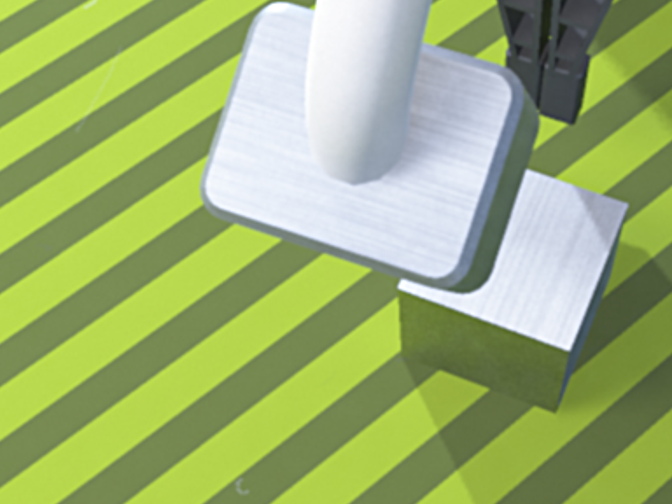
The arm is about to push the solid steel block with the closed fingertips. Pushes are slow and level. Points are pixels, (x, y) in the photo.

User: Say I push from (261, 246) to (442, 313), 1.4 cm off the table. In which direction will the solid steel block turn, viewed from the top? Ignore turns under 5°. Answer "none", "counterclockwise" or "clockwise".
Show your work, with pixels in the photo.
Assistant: In the photo, it goes mostly right.
The center of mass is at (510, 282). Projected to the push's height, it's at (510, 288).
The push's line passes below the center of mass.
Pushing right, below the center of mass, turns it counterclockwise.
Answer: counterclockwise
